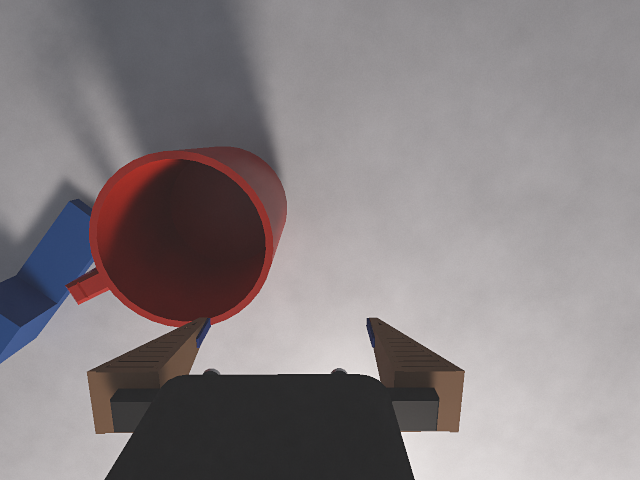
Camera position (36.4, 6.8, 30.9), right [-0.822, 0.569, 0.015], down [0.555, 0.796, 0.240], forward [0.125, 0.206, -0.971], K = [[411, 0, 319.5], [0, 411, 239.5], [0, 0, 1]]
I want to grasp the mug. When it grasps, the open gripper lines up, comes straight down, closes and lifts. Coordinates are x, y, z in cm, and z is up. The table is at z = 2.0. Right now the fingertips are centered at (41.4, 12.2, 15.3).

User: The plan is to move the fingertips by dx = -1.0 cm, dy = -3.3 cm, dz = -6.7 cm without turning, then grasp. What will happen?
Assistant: It's held firmly, and lifts cleanly.
